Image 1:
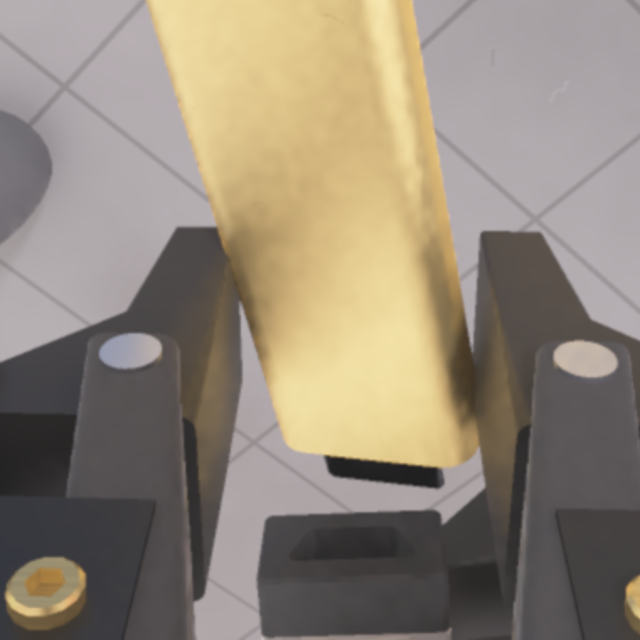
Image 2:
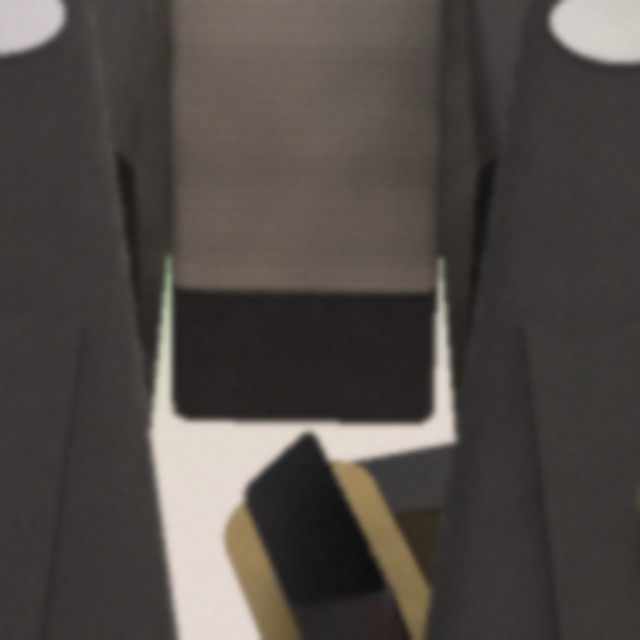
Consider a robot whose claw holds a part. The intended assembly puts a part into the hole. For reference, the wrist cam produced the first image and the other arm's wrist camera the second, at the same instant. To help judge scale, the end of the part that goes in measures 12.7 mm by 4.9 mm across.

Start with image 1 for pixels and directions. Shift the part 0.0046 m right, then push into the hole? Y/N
No. That move goes the wrong way. Tilt the part's tail end 8° right and 18° to the far side, pivoting on its leading end. Twist it 18° counterclockwise, as seen from its tail end. Shift the part 0.0046 m left. Then slide it straight in.
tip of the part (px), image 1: (390,465)
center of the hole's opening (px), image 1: (352,542)
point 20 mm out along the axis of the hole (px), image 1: (340,374)
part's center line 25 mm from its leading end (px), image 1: (347,286)
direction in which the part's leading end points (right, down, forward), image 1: [0.19, 0.82, 0.54]
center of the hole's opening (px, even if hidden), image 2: (304,304)
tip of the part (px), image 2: (306,524)
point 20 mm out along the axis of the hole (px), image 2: (300,635)
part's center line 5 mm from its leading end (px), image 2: (336,596)
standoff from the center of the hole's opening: 0.0094 m
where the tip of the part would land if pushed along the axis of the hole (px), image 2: (308,360)
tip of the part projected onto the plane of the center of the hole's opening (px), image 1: (395,542)
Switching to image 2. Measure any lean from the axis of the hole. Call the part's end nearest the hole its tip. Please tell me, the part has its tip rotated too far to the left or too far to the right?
Too far to the left.
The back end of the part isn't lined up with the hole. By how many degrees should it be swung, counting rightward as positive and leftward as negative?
-18°
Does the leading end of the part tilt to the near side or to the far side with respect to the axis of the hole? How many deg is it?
7° to the near side
